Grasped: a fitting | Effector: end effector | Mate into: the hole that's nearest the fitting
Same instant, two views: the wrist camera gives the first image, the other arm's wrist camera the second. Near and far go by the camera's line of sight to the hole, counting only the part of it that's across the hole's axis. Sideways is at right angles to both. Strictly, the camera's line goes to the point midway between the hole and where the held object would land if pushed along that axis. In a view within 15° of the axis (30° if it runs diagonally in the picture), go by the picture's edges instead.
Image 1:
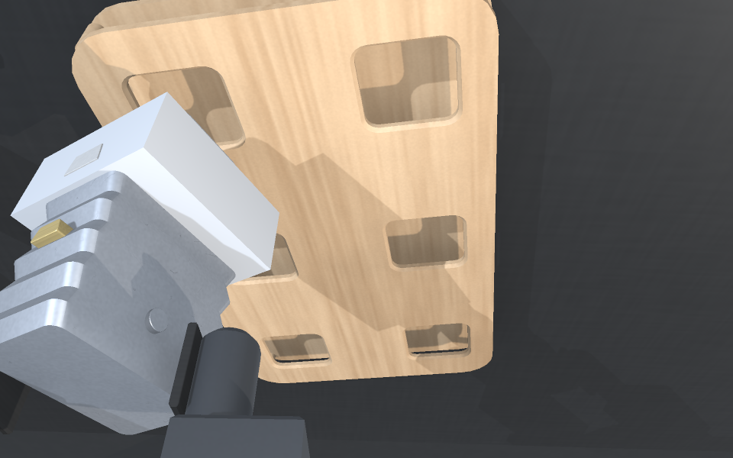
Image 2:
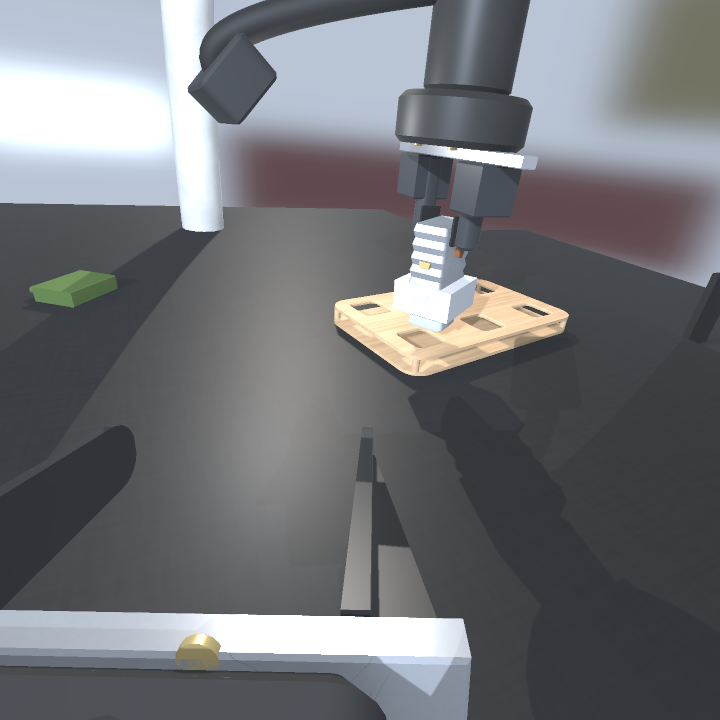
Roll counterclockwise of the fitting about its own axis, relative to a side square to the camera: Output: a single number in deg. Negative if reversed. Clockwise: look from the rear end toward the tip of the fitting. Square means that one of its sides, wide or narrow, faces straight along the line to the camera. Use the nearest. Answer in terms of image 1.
-34
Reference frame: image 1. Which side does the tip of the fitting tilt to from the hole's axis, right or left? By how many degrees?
Right, 1°
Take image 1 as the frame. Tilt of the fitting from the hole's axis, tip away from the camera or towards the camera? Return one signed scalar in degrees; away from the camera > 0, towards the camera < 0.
2
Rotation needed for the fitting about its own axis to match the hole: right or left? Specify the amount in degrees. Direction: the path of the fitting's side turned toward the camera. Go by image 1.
Right, 21°
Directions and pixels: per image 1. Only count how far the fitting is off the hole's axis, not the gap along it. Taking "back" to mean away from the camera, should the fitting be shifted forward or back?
forward
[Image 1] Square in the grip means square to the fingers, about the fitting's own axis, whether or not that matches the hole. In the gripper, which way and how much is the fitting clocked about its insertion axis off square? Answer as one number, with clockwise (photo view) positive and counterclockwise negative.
-30°
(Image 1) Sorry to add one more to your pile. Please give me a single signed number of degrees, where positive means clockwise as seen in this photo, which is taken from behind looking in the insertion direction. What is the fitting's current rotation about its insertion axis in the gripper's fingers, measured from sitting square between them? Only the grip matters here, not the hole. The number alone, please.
-30
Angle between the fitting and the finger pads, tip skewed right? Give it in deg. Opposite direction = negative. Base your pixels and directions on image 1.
0
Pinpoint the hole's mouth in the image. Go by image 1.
(186, 114)
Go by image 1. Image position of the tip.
(177, 156)
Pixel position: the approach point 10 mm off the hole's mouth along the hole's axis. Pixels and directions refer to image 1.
(177, 138)
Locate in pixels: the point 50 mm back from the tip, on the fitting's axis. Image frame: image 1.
(121, 312)
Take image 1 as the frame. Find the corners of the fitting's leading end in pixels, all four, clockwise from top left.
(111, 142), (181, 105), (241, 170), (174, 200)
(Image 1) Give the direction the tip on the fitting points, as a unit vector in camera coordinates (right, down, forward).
[0.01, -0.72, 0.69]
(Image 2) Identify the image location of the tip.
(431, 322)
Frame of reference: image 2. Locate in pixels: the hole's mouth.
(421, 337)
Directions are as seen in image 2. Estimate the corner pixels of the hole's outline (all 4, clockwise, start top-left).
(395, 333), (422, 327), (447, 341), (419, 348)
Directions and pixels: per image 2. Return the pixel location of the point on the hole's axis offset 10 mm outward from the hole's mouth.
(423, 323)
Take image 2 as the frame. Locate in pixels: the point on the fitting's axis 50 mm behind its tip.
(440, 249)
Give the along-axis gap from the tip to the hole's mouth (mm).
10.9 mm
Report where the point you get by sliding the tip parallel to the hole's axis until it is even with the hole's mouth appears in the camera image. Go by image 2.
(428, 336)
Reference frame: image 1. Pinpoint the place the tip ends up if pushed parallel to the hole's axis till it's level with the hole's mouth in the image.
(186, 130)
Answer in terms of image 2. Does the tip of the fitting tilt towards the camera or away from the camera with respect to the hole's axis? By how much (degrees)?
Away, 1°
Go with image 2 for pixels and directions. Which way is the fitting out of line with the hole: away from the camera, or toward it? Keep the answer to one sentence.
It is out of line away from the camera.
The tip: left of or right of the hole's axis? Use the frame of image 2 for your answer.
Right
